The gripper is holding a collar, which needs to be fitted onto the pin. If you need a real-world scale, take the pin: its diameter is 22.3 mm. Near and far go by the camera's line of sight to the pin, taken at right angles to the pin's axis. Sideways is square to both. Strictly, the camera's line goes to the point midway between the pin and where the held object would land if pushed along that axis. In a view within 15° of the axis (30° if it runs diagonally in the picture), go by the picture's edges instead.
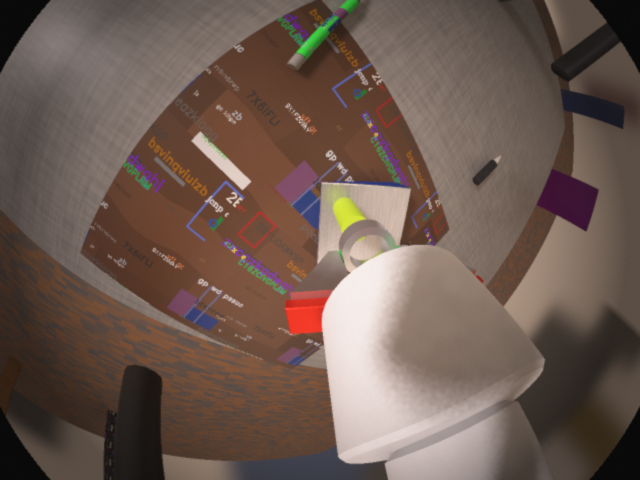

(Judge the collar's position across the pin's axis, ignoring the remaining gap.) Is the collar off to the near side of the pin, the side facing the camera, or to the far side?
far
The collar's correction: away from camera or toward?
Toward the camera.
